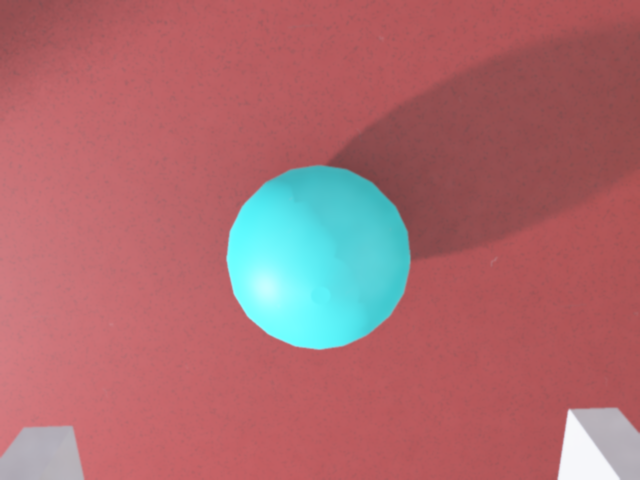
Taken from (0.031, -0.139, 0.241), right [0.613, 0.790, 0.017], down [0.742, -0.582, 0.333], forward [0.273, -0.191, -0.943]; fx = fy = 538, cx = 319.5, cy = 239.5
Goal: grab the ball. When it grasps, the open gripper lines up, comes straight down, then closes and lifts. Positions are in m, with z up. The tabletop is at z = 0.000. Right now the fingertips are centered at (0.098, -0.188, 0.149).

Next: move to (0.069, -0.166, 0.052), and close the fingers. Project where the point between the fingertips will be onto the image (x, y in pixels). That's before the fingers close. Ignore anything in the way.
(315, 187)

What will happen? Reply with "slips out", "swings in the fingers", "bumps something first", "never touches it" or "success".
slips out
